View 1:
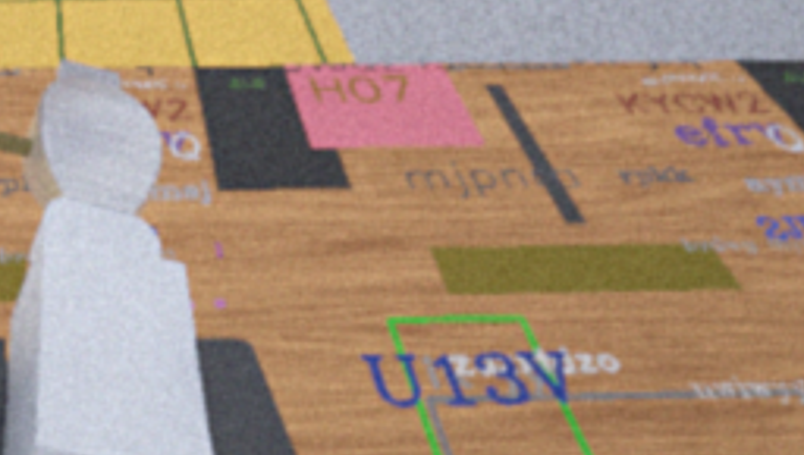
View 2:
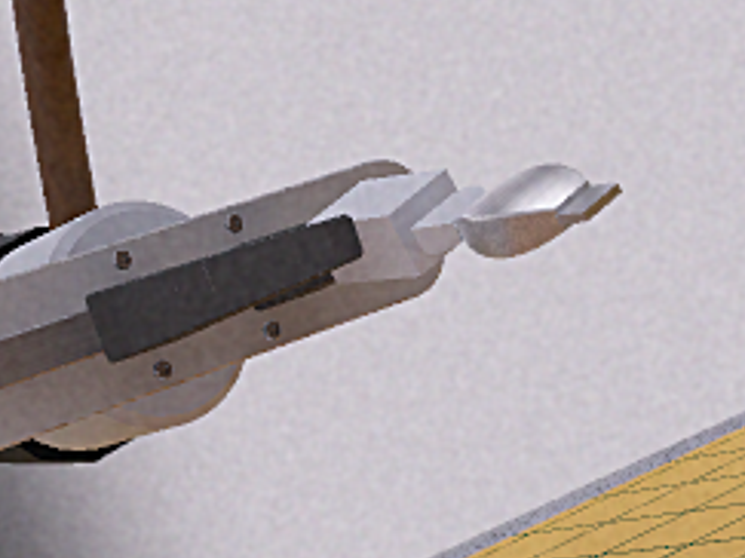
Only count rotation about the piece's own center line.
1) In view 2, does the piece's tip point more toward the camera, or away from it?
toward
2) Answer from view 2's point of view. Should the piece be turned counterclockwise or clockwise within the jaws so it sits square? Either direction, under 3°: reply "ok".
clockwise
